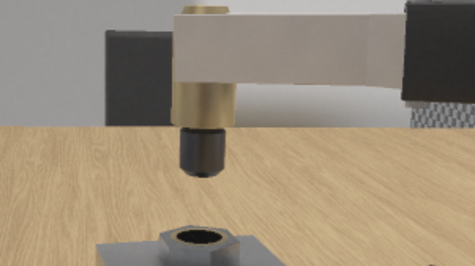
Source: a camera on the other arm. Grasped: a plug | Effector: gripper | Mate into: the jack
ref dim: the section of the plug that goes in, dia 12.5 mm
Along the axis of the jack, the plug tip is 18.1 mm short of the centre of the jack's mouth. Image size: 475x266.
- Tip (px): [201, 173]
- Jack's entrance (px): [199, 236]
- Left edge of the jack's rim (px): [176, 236]
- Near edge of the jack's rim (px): [199, 244]
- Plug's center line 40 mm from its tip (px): [205, 24]
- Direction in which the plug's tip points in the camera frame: [-0.03, 0.96, 0.27]
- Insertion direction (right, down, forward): [-0.03, 0.96, 0.26]
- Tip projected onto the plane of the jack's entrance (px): [199, 236]
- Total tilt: 0°
